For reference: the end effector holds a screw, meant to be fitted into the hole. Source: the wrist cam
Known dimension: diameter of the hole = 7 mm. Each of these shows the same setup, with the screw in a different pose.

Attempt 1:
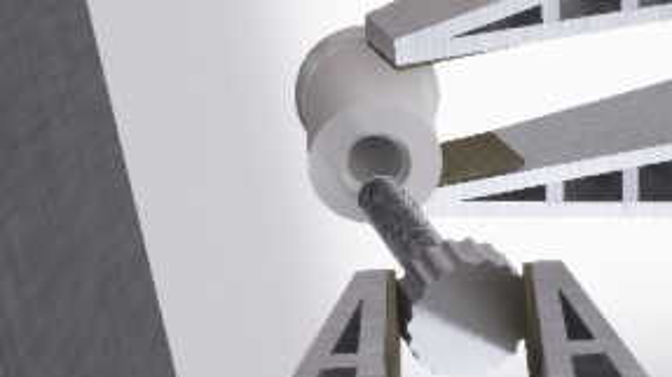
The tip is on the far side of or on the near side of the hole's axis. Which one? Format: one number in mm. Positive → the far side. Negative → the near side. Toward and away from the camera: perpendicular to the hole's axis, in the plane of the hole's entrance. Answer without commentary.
+3.9
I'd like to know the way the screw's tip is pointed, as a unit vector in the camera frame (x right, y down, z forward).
[-0.36, -0.36, 0.86]

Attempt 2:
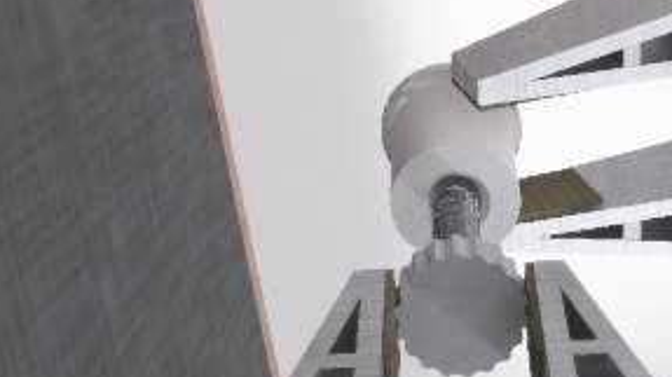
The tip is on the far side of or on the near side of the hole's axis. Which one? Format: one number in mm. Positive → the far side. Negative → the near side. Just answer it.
-0.3
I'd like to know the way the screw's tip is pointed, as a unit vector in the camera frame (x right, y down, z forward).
[-0.06, -0.30, 0.95]

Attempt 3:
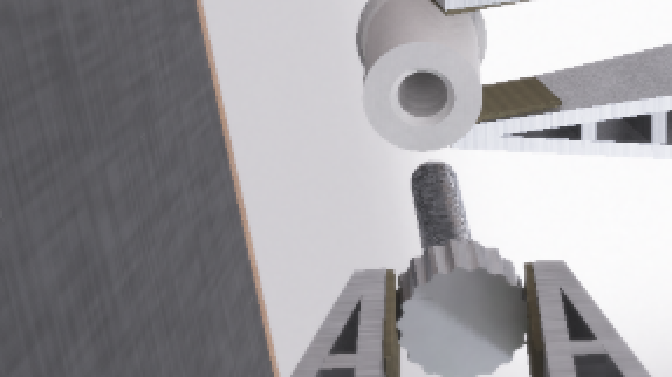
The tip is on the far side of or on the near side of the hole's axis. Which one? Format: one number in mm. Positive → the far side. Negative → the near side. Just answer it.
+0.5
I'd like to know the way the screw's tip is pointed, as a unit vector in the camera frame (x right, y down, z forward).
[-0.14, -0.43, 0.89]

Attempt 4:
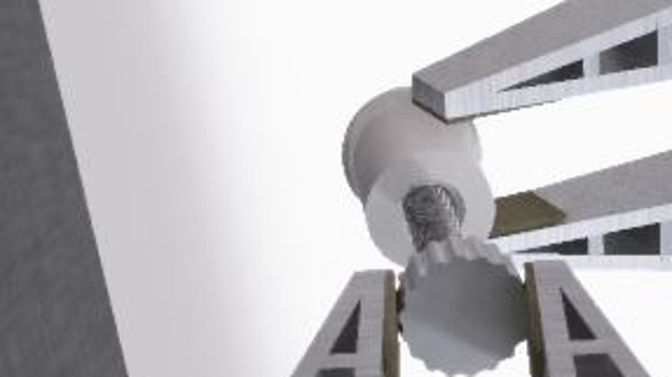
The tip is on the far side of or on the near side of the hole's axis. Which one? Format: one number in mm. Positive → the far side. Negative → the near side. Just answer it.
-2.2
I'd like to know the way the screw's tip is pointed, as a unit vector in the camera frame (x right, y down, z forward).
[-0.18, -0.32, 0.93]
